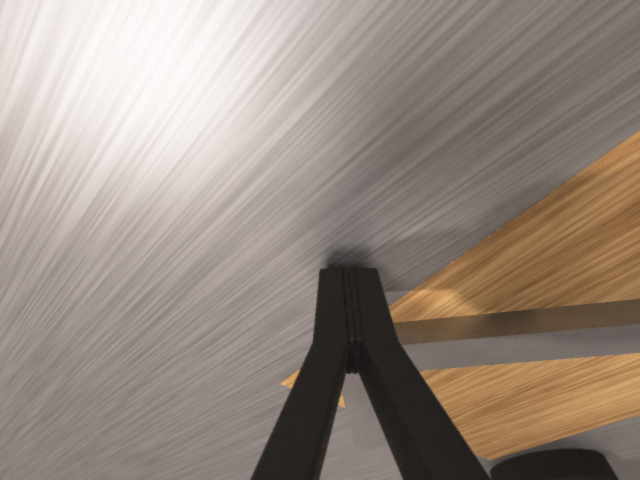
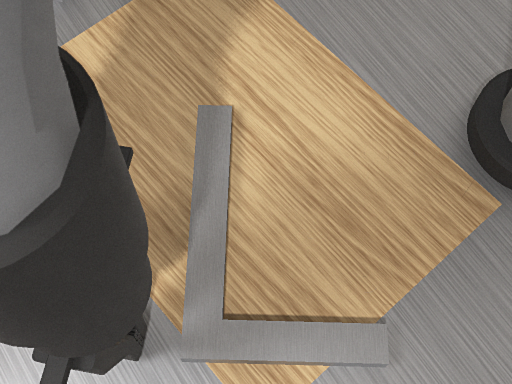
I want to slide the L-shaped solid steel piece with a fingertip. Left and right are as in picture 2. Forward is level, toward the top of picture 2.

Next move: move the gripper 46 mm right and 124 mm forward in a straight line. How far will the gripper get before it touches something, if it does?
About 65 mm
